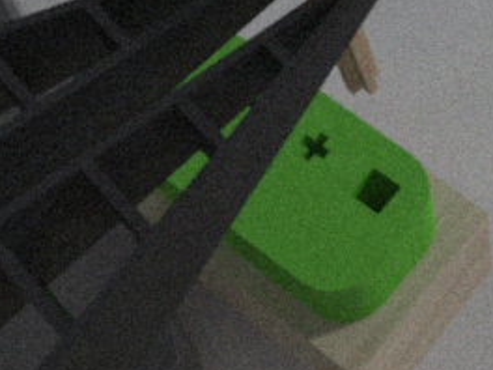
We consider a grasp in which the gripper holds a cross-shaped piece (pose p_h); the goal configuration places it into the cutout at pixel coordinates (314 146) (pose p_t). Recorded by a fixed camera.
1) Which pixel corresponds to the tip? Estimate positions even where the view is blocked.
x=363, y=81

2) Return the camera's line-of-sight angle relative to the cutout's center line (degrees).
26 deg

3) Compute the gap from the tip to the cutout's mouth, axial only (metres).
0.0402 m

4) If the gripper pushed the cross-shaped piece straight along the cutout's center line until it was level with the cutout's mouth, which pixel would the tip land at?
x=381, y=155

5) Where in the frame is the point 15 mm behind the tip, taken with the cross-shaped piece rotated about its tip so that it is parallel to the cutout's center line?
x=355, y=48

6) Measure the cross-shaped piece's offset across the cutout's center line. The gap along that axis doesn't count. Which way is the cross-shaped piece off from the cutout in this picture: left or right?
right

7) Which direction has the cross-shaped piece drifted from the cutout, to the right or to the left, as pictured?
It has drifted to the right.

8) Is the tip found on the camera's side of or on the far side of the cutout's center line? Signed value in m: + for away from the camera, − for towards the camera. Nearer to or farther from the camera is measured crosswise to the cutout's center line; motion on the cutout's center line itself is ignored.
-0.0076

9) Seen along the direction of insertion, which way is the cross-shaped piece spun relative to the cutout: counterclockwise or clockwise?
It's spun clockwise.

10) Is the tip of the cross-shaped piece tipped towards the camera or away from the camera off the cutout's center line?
Away

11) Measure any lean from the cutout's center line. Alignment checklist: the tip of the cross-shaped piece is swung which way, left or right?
right

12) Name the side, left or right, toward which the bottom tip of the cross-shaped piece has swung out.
right
